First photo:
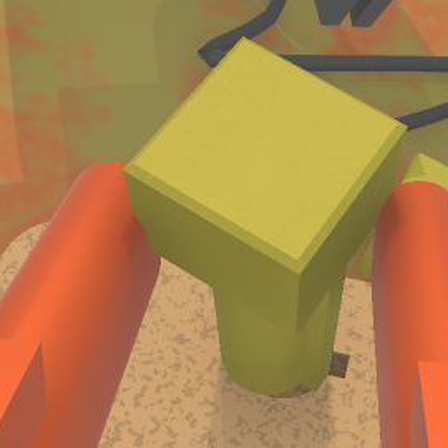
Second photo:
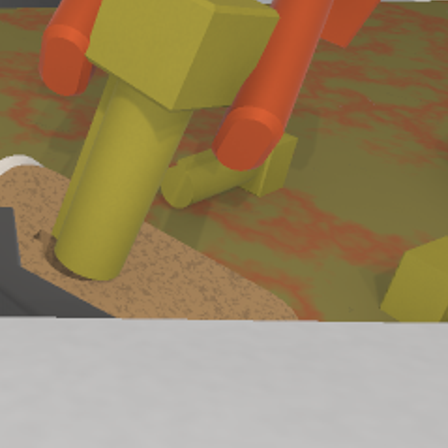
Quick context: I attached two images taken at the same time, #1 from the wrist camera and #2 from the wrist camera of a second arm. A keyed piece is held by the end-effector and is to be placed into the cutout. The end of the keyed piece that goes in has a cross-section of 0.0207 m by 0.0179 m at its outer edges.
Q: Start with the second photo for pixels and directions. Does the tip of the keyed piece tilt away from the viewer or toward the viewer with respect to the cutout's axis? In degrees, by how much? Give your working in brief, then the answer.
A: Tip at [87, 258]
50 mm back along its center line: [166, 69]
If it were straight, that would be at [165, 77]
The difference has a component of 9.0 px away from the viewer
At about 1.79 px/mm, that's 9.0 / 1.79 = 5.0 mm
Its tail end leans asin(5.0 / 50) = 6° that way, so its tip points toward the viewer
Final answer: 6 degrees toward
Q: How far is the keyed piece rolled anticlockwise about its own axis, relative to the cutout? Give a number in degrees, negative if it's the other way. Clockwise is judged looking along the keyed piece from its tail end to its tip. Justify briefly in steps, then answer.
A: Across its tip, its midline runs from [60, 235] to [116, 282]
Matched to the cutout, that would run from [53, 239] to [123, 277]
So it's rolled about 20° clockwise
Final answer: -20
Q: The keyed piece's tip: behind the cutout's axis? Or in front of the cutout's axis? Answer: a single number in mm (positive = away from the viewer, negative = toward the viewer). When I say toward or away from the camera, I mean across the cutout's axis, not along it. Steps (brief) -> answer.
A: The second photo: tip at [87, 258], cutout at [76, 256]
The first photo: tip at [269, 349], cutout at [284, 353]
Let g be the gap along the axis, d the offset away from the second photo's camera, and s the offset to the right in the second photo
s ≈ 2.9 mm
In the second photo it looks 0.6 mm out along the axis: 0.81 g + 0.59 d - 0.01 s = 0.6
In the first photo it looks 0.8 mm out along the axis: 0.45 g - 0.89 d = 0.8
Solving: g = 1.0 mm, d = -0.4 mm
Final answer: -0.4
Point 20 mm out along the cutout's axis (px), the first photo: [285, 299]
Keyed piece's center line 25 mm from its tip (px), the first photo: [269, 292]
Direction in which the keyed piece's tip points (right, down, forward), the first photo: [-0.09, 0.46, 0.88]
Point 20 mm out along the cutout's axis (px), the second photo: [102, 192]
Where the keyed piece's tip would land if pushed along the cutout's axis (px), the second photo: [86, 261]
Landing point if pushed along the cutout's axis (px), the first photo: [269, 351]
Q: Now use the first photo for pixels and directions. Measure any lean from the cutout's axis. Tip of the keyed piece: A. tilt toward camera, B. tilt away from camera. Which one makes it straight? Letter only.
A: A
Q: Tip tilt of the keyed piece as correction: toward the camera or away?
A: As correction, the tip should be tilted 6° toward the camera.
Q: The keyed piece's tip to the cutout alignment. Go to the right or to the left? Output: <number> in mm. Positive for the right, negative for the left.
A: 2.9
